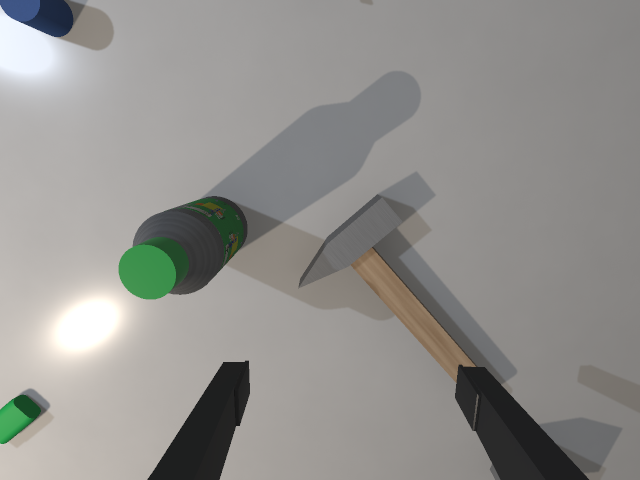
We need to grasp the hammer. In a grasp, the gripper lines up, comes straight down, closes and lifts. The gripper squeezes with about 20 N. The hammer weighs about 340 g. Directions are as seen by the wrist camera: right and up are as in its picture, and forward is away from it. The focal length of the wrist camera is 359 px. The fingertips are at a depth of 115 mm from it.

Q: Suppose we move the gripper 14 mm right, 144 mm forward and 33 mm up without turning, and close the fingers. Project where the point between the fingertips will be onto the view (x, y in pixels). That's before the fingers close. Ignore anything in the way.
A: (353, 255)

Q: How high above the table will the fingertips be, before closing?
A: 28 mm

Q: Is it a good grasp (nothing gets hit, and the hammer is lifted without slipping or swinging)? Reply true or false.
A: false
